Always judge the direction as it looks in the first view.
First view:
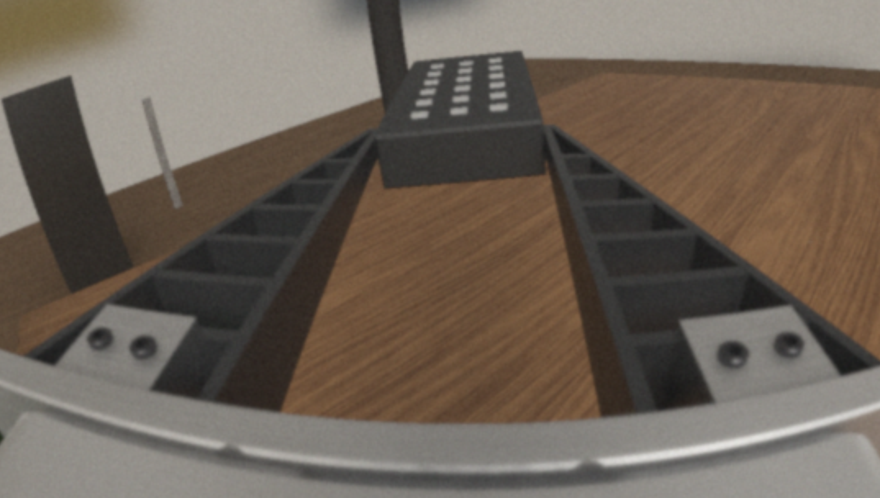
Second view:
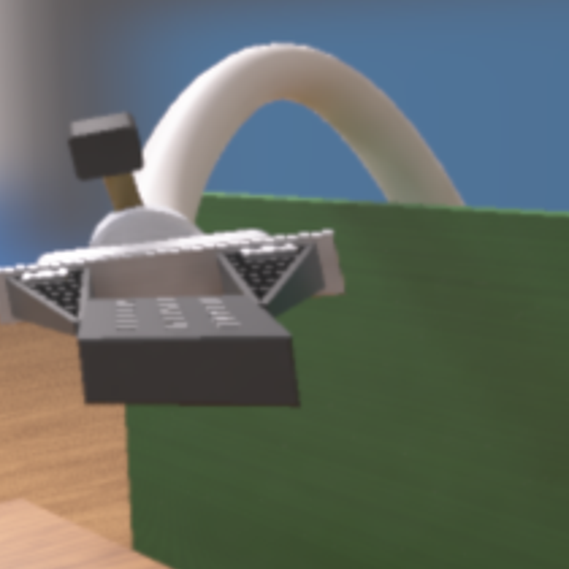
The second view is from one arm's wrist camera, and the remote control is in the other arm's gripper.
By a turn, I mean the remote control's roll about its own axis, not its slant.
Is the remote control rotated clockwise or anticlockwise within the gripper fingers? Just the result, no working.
Anticlockwise
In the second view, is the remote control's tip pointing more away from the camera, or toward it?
Toward
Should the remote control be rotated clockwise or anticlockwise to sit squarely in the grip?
Clockwise
